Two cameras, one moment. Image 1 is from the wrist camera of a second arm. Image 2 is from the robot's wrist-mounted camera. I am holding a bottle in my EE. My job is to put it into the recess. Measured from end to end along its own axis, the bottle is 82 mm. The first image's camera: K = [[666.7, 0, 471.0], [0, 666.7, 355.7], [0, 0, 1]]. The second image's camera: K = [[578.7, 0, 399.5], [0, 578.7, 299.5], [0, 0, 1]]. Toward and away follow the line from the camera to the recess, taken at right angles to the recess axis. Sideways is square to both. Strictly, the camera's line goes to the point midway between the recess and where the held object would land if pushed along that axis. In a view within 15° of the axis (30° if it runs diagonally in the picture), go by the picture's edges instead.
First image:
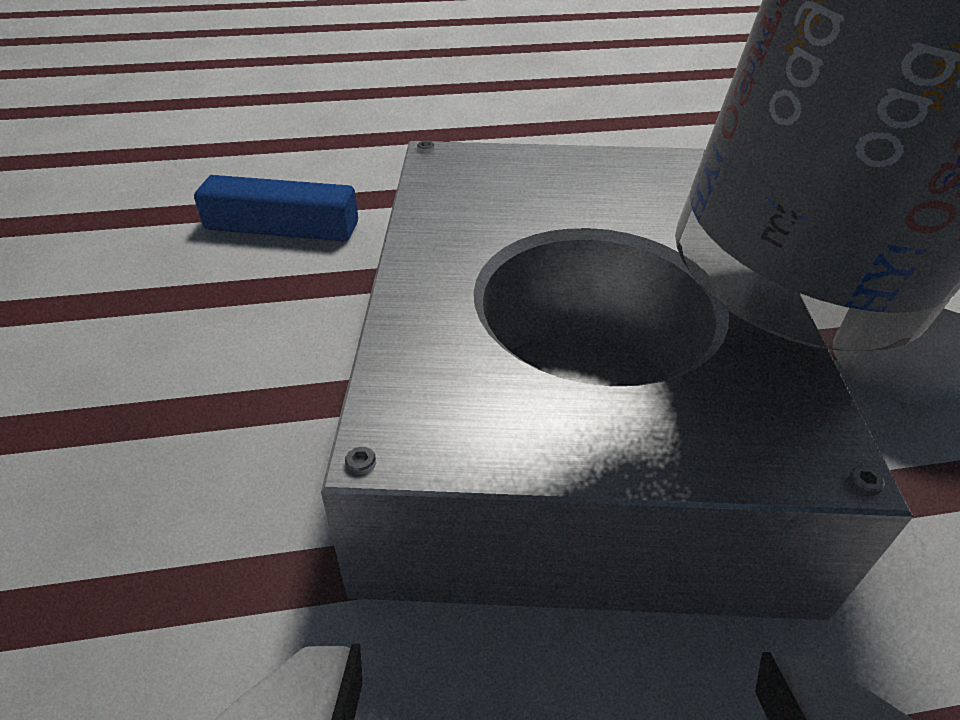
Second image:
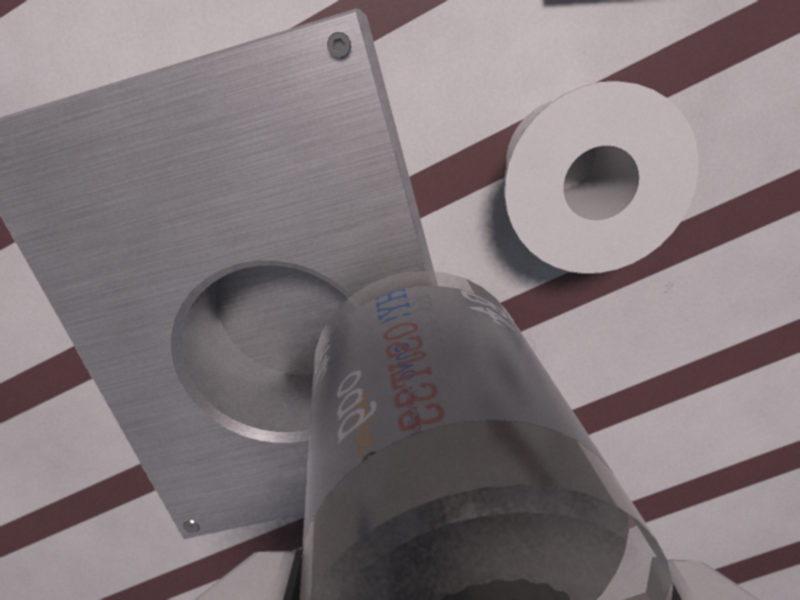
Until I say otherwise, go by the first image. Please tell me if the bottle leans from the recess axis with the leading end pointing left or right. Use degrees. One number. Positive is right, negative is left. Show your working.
Leading end at (795, 270)
30 mm back along its center line: (879, 121)
If it were straight, that would be at (858, 118)
The difference has a component of 21.3 px right
At about 6.88 px/mm, that's 21.3 / 6.88 = 3.1 mm
Its tail end leans asin(3.1 / 30) = 6° that way, so its leading end points left
=> -6

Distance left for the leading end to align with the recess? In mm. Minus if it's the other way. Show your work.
Leading end at (795, 270), recess at (599, 296)
Gap along the axis ≈ 11.2 mm
Pushed straight in, it lands at (776, 316)
Its miss has a component of 176.2 px right
Scale that way ≈ 5.05 px/mm
Offset = 176.2 / 5.05 = 34.9 mm
=> 34.9
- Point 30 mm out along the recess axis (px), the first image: (622, 163)
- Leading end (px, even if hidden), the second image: (417, 363)
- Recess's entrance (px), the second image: (275, 358)
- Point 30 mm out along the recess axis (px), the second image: (247, 430)
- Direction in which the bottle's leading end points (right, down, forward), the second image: [-0.11, -0.40, 0.91]
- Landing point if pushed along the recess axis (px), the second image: (416, 340)
